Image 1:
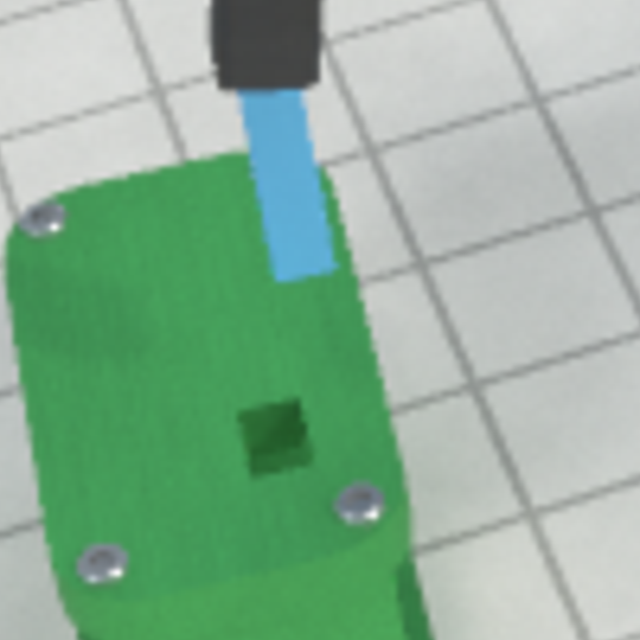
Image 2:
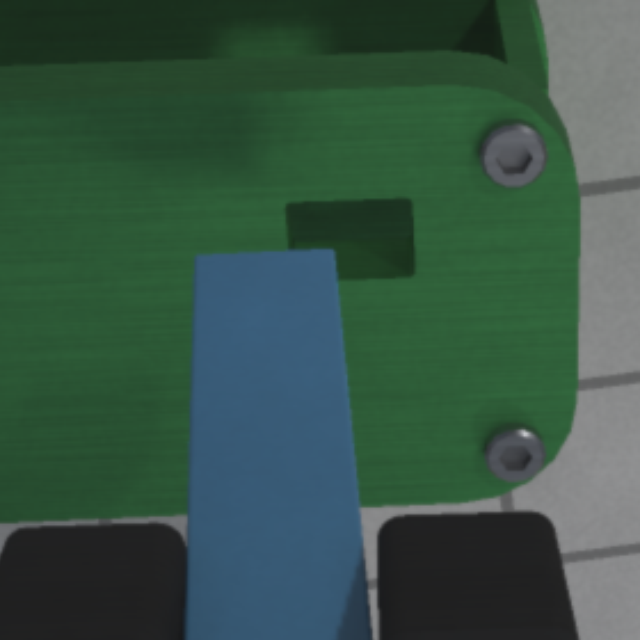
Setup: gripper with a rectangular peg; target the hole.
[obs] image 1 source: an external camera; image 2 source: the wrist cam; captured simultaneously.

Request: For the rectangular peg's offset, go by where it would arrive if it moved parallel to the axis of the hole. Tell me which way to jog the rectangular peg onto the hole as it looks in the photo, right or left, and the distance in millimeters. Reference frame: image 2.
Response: Right, 6.2 millimeters
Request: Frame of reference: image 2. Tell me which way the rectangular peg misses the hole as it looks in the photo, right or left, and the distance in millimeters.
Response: Left, 6.2 millimeters
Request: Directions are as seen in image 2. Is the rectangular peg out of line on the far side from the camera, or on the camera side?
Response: On the camera side, 6.0 mm.
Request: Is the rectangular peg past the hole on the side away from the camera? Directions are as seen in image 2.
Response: No
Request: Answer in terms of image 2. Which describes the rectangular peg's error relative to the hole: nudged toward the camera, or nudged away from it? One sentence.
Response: It's nudged toward the camera.
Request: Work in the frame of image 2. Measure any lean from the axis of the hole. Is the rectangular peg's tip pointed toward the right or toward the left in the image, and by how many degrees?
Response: Toward the left, 2.7°
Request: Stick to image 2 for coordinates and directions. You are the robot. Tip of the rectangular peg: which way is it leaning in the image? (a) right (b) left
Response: b
